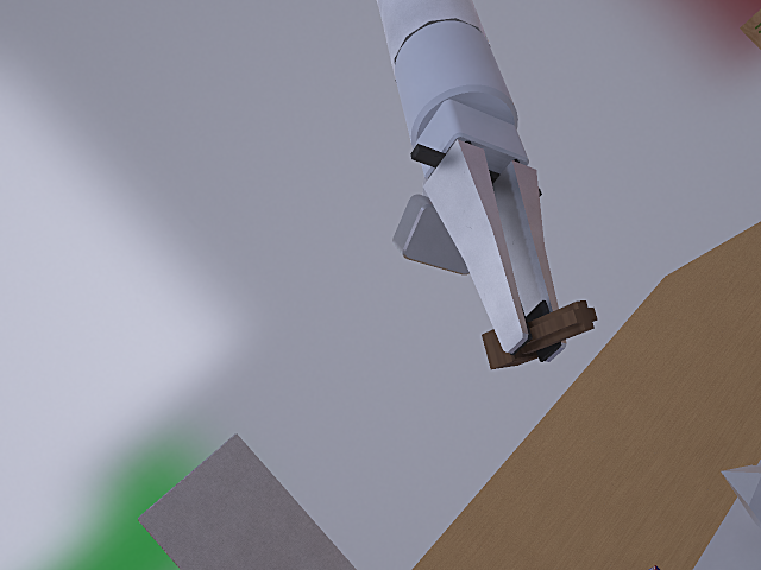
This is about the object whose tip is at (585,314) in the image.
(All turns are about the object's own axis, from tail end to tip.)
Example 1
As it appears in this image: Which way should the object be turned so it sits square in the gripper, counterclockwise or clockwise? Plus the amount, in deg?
17° clockwise
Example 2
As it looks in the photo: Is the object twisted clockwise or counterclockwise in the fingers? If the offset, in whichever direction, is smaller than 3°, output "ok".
Counterclockwise
